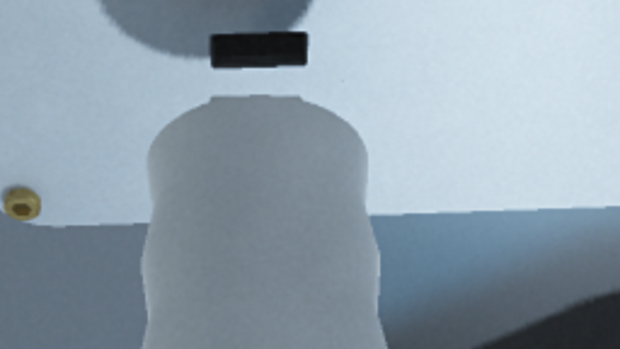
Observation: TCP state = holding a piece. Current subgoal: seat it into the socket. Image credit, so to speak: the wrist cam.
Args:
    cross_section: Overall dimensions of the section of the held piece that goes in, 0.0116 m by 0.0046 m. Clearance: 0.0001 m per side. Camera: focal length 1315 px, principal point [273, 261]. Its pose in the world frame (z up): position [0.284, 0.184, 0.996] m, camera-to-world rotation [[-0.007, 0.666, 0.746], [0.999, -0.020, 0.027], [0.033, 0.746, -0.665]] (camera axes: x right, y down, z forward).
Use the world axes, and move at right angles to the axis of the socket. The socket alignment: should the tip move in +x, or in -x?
-x
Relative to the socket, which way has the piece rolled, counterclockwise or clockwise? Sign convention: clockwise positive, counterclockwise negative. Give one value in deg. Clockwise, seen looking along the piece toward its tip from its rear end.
3
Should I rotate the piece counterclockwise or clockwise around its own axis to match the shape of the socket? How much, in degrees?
3° counterclockwise
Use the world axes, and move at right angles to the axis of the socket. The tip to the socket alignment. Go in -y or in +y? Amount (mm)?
0.7 mm +y
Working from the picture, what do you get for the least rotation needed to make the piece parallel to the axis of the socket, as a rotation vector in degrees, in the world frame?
[0, 0, 0]
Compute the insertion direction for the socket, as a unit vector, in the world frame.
[0.00, 0.00, -1.00]
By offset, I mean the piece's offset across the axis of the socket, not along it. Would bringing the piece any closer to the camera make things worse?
No
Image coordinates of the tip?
[255, 109]
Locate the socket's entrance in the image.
[259, 50]
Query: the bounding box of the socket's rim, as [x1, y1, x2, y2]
[212, 34, 304, 66]
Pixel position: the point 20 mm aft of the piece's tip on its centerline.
[259, 223]
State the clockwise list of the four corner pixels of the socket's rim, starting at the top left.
[212, 37], [304, 34], [304, 63], [214, 66]
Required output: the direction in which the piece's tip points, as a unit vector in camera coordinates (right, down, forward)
[-0.03, -0.75, 0.67]
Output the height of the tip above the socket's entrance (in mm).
9.4
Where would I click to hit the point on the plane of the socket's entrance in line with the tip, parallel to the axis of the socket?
[253, 61]
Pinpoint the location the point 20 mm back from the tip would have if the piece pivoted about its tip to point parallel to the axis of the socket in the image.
[259, 223]
